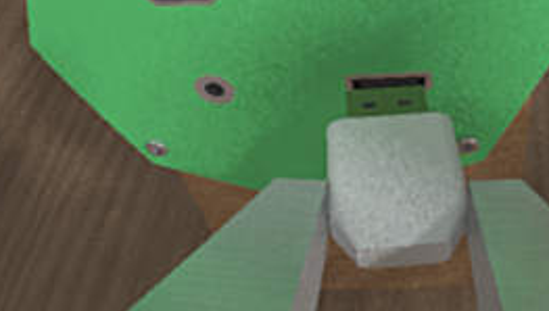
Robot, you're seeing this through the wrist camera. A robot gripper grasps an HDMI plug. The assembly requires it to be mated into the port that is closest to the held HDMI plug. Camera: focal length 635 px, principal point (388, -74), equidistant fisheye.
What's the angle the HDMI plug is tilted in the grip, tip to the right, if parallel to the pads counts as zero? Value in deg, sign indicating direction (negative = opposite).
-6
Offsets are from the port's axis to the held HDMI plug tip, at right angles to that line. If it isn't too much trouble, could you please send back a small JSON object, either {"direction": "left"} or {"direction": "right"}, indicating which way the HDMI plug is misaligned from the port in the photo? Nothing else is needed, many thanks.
{"direction": "left"}
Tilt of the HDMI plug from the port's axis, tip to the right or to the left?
left
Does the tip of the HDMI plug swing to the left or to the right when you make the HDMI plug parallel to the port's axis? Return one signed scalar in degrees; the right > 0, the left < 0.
6
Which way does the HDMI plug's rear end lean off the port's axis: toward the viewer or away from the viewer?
toward
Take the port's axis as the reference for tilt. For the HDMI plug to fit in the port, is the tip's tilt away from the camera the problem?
Yes
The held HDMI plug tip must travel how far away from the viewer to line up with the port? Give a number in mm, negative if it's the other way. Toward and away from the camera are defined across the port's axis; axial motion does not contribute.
5.0
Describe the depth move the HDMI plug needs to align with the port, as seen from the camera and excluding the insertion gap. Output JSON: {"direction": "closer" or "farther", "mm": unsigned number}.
{"direction": "farther", "mm": 5.0}
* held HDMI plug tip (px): (385, 95)
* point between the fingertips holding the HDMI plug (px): (398, 203)
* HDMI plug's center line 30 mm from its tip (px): (402, 236)
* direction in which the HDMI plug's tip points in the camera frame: [-0.09, -0.50, 0.86]
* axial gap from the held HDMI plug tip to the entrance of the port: 7.1 mm
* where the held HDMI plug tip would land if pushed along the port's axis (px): (385, 67)
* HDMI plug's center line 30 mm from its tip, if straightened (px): (381, 242)
